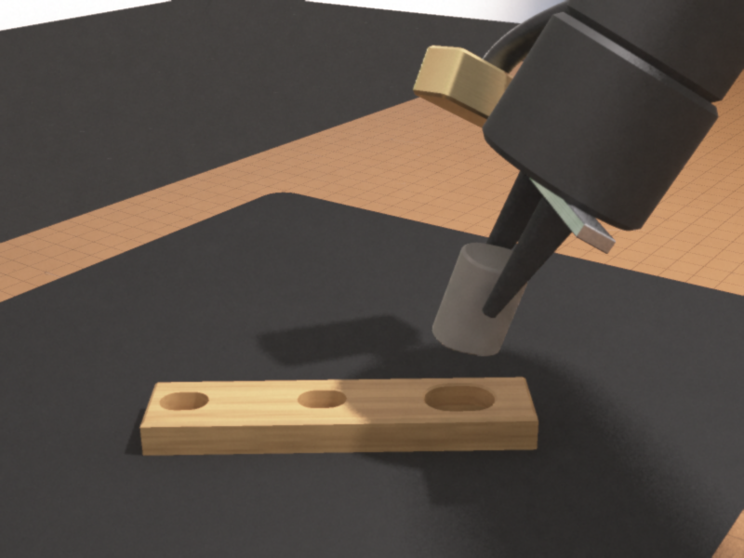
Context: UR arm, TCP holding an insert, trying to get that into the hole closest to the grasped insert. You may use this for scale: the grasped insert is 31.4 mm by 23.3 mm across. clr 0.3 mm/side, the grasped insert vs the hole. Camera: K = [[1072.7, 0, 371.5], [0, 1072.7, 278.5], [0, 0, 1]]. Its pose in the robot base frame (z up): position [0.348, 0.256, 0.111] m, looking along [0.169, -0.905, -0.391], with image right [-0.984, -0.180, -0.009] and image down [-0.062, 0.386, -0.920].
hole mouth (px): (459, 396)
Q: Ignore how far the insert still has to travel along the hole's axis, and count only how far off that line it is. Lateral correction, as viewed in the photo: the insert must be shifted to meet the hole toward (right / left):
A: Left
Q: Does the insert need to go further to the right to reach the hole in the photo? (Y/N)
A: N
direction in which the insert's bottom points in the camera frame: [-0.28, 0.83, 0.48]
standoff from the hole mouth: 32 mm
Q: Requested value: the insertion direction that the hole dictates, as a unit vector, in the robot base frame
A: [0.00, 0.00, -1.00]
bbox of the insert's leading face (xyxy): [434, 324, 496, 355]
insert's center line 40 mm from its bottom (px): (495, 263)
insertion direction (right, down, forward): [0.01, 0.92, 0.39]
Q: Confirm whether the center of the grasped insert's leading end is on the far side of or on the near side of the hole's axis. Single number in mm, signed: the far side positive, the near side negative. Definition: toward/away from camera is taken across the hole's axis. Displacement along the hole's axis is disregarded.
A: -6
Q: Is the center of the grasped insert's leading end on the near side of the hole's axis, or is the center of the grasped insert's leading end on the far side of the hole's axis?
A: near side
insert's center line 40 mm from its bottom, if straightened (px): (467, 255)
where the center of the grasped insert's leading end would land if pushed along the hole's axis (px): (463, 403)
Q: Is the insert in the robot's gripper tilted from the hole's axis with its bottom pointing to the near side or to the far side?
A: far side
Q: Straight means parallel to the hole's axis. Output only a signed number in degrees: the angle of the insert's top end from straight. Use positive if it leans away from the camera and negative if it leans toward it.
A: -5.3
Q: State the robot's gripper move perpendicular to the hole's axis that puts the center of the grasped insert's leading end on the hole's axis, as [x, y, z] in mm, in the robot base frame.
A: [2.4, -6.0, 0.0]
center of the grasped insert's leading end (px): (465, 340)
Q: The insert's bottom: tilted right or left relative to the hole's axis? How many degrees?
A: left, 17.2°
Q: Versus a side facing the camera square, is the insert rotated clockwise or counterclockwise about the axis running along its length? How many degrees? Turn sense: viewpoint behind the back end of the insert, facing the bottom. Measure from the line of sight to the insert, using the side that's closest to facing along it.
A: counterclockwise, 20.7°
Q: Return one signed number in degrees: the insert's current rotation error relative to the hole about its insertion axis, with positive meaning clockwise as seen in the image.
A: -5.1
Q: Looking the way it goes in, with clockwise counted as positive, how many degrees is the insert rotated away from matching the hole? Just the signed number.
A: -5.1
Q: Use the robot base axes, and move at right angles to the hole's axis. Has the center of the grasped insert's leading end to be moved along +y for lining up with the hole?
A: no
